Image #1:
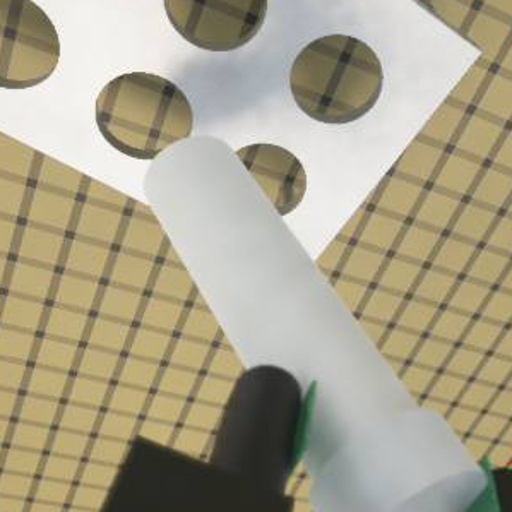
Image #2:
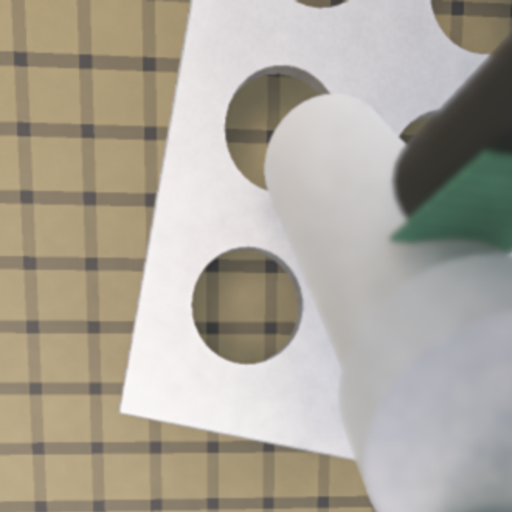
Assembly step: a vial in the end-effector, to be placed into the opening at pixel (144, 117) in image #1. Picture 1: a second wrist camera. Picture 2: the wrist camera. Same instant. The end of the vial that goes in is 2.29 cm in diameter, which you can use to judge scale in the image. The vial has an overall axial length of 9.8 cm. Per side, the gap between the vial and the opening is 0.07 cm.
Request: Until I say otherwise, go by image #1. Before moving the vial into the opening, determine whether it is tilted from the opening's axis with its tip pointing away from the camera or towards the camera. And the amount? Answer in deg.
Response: 6° towards

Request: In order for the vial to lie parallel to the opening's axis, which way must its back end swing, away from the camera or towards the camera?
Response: Towards

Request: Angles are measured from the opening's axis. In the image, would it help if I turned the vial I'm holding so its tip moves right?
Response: Yes

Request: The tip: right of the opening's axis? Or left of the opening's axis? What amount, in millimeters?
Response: 12.4 mm right

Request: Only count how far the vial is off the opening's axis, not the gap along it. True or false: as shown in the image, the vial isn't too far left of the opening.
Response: True

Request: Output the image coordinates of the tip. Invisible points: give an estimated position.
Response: (189, 174)

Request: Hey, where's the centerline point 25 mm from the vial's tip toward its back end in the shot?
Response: (234, 243)

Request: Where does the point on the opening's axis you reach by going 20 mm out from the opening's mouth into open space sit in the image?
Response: (136, 153)

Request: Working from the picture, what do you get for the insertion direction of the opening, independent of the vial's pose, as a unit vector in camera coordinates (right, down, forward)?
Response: [-0.15, -0.59, 0.79]

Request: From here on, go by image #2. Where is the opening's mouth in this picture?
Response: (282, 130)

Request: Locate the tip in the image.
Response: (327, 164)

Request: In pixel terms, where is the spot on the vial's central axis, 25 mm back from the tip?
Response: (354, 207)

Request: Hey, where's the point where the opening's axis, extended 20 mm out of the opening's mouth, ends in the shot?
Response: (303, 101)

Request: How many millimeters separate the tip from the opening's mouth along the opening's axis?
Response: 27.6 mm

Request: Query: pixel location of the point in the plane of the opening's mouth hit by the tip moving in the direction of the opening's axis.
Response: (296, 193)

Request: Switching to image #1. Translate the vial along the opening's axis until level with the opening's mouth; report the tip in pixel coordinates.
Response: (194, 123)
